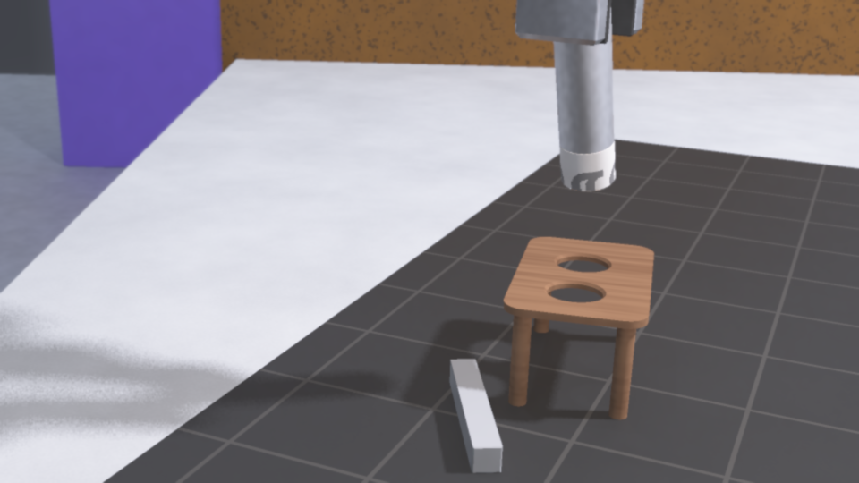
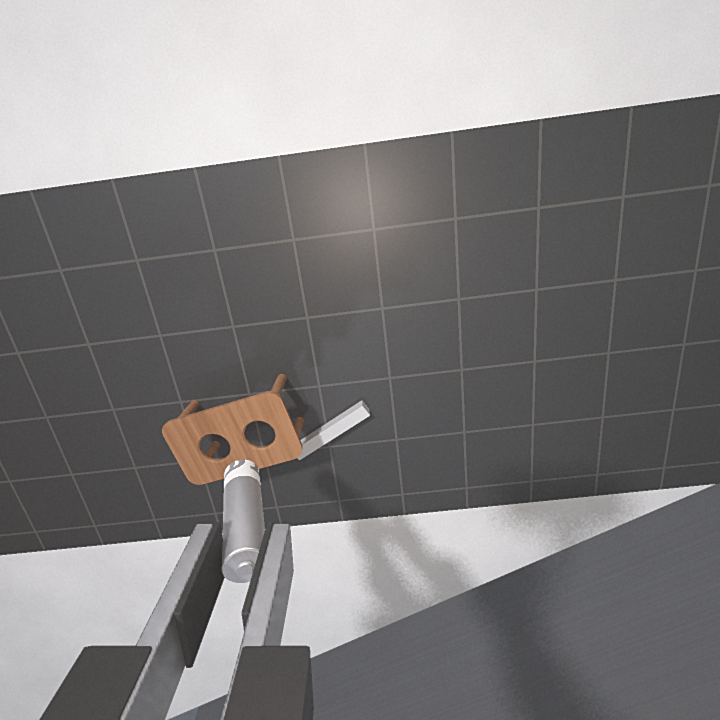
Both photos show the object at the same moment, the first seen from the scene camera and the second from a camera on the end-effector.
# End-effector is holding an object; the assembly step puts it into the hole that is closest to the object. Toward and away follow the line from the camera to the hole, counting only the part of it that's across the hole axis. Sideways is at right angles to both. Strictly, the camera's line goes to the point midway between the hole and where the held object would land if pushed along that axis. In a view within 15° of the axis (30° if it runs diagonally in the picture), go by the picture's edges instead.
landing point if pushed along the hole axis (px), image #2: (259, 433)
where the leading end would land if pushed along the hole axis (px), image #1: (578, 291)
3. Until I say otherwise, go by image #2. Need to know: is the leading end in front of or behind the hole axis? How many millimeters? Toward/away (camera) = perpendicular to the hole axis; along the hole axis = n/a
in front, 1 mm
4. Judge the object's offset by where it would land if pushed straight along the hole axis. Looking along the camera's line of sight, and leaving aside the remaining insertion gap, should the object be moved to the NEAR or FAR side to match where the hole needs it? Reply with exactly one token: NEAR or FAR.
FAR
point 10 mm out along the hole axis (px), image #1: (577, 257)
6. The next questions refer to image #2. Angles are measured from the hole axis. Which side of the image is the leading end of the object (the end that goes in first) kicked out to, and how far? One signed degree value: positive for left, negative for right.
14.6°
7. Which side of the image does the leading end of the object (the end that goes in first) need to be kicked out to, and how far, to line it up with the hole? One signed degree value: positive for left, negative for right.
-14.6°
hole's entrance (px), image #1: (575, 291)
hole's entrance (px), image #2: (259, 435)
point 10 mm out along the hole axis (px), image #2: (254, 446)
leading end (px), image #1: (588, 179)
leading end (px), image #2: (241, 473)
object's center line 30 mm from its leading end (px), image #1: (583, 75)
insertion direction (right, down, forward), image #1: [-0.03, 0.95, 0.32]
